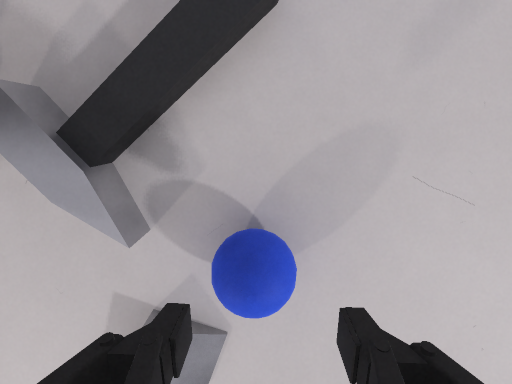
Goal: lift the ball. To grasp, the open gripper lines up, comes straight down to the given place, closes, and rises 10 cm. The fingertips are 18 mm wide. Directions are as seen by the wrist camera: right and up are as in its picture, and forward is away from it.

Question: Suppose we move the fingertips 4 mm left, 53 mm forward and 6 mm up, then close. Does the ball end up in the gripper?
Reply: Yes

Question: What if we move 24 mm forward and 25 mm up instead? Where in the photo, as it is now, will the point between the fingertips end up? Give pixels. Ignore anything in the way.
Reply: [262, 250]

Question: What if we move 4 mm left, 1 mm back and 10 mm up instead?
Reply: [254, 300]
